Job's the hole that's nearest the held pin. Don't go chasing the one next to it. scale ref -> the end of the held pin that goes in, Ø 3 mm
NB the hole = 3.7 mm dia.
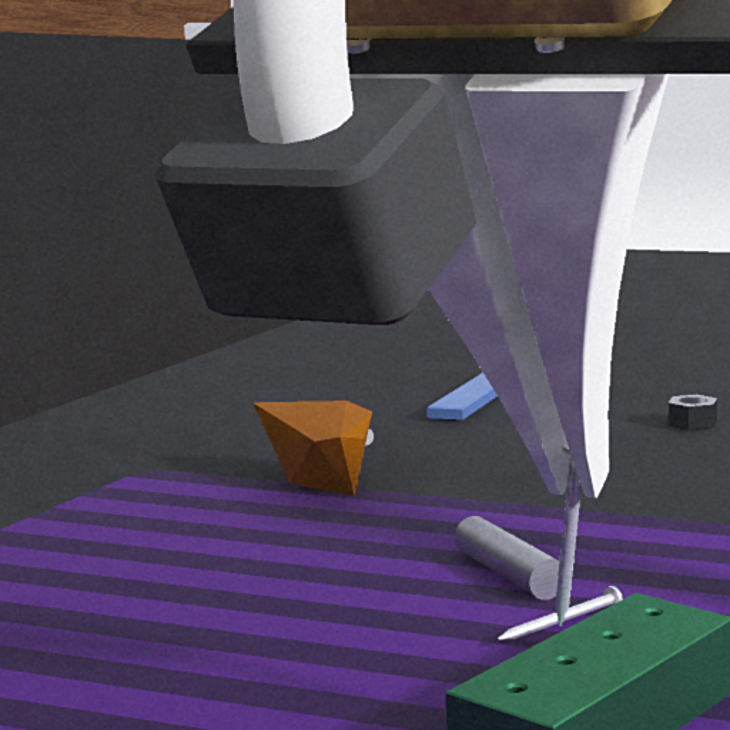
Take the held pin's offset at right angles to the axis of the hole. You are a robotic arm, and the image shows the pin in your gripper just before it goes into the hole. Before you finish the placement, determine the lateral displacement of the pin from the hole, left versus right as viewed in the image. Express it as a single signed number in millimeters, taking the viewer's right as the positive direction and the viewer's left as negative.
-1 mm
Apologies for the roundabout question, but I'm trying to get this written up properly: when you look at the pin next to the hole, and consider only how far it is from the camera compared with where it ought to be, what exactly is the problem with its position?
It's too close to the camera
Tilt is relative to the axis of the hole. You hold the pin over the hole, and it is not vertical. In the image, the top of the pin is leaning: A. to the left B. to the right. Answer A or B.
B
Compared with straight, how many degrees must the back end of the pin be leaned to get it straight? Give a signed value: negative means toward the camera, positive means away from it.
+2.4°
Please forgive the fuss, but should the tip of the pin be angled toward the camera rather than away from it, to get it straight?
Yes
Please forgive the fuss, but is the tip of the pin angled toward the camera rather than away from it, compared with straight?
No
